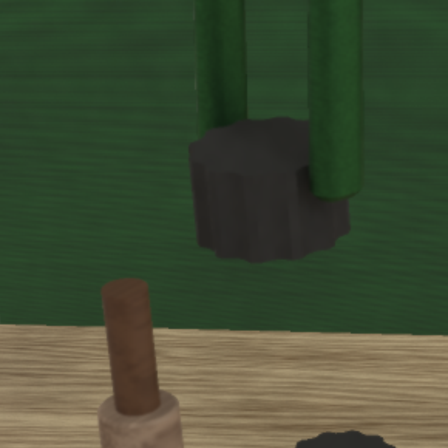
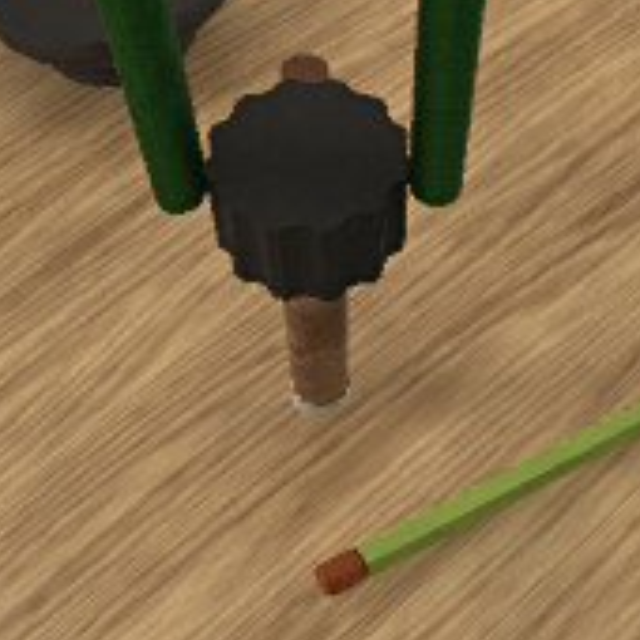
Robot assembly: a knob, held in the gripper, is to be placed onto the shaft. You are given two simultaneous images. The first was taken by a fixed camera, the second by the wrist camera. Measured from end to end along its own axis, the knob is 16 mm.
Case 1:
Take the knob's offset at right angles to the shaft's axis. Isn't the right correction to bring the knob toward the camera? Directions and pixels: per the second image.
No

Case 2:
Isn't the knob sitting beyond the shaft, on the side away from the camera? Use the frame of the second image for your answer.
No

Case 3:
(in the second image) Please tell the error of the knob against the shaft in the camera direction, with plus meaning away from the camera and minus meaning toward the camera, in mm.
-32 mm
